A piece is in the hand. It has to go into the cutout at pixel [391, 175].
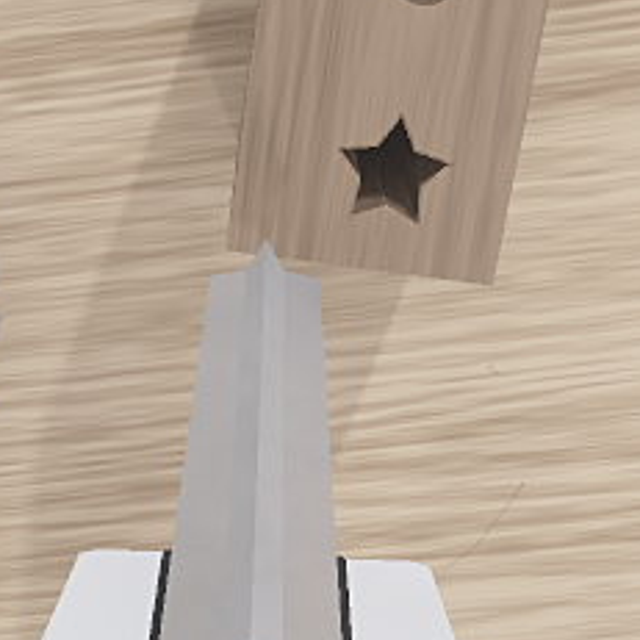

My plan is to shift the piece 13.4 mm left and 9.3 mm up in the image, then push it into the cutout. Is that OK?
Not yet. That move goes the wrong way. Turn the piece 5.9° clockwise, as seen from its tail end. Shift the piece 13.4 mm right and 9.3 mm up in the image. Then slide it straight in.
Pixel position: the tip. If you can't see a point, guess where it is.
(264, 292)
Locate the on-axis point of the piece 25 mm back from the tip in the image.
(261, 369)
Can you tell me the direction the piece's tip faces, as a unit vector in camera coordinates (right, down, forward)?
[0.06, -0.41, 0.91]
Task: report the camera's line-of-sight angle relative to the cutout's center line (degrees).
12.7
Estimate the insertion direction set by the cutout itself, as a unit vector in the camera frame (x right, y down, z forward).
[0.06, -0.41, 0.91]
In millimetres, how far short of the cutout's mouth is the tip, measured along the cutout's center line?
Can't tell exactly from nearly end-on: probably 8 to 29 mm. A look from the side would settle it.
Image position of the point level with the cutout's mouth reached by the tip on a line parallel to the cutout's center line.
(265, 258)
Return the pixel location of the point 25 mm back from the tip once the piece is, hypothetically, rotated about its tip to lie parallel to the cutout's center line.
(261, 369)
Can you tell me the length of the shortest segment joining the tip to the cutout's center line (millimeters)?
16.3
